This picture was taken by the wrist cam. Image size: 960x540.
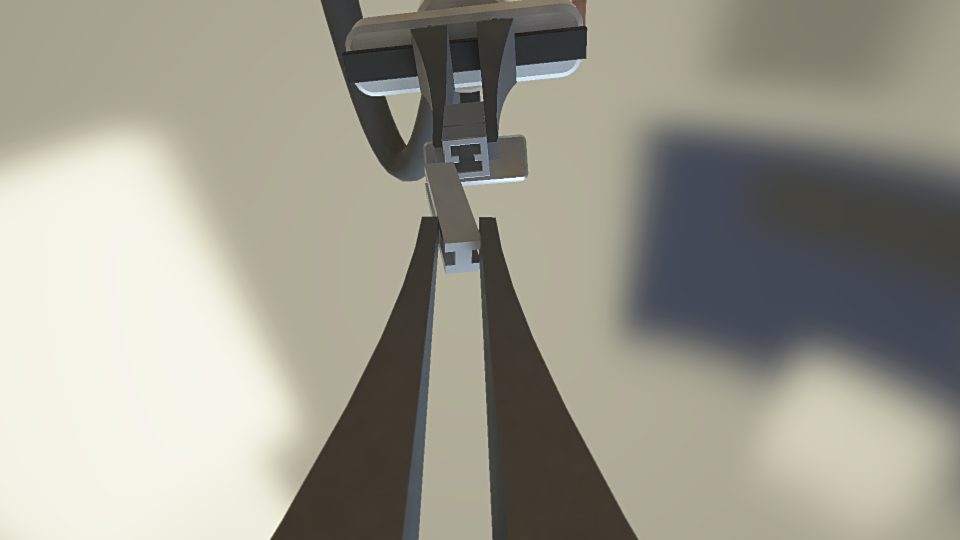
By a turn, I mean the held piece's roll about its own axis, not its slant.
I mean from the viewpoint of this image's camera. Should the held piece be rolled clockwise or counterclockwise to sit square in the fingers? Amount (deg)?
0°
